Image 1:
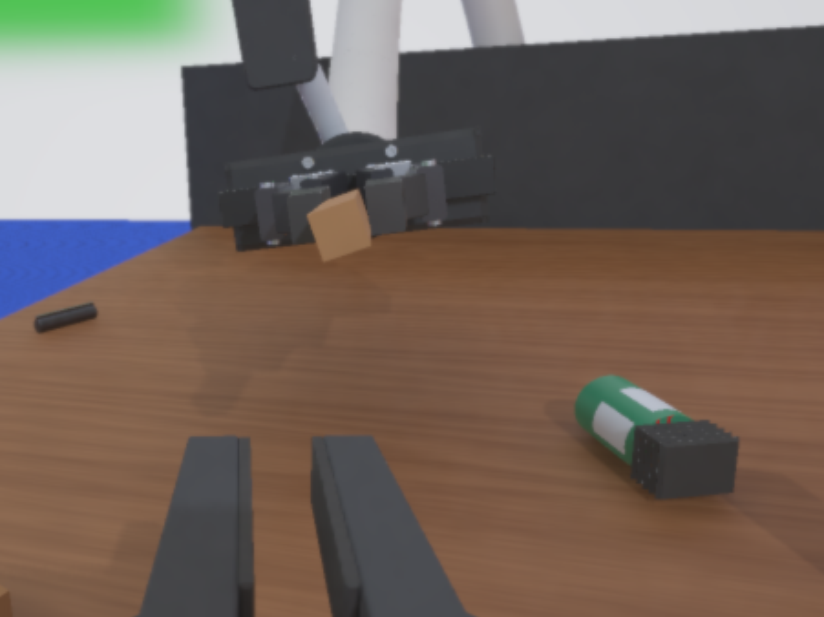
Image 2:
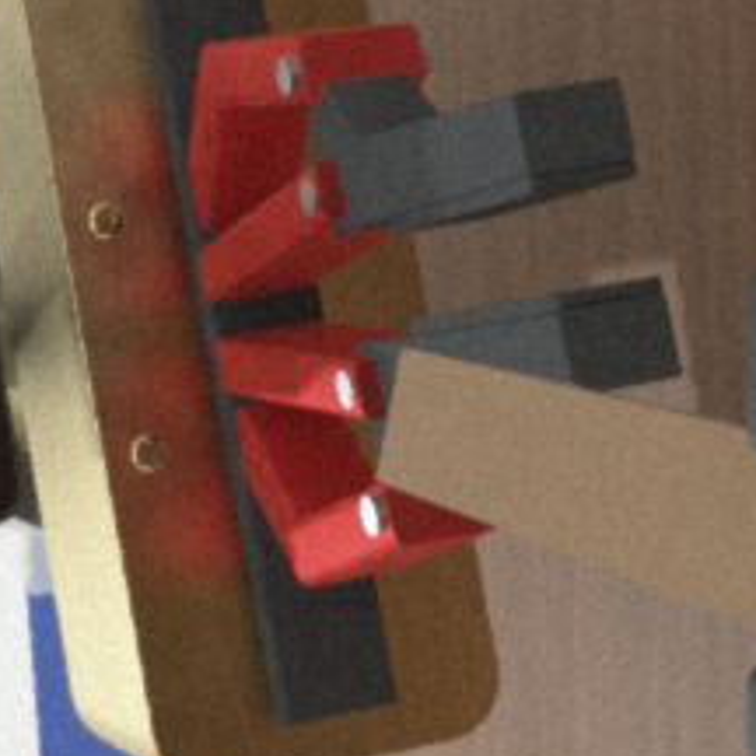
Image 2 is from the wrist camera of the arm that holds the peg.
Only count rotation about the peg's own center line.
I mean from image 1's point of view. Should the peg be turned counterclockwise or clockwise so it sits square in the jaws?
clockwise

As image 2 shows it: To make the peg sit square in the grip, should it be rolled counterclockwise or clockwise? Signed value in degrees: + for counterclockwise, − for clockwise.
12

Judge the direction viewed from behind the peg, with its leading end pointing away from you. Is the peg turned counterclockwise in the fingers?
no

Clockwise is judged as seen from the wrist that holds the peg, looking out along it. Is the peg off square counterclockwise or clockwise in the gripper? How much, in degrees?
12° clockwise

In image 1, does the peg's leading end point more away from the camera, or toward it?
toward
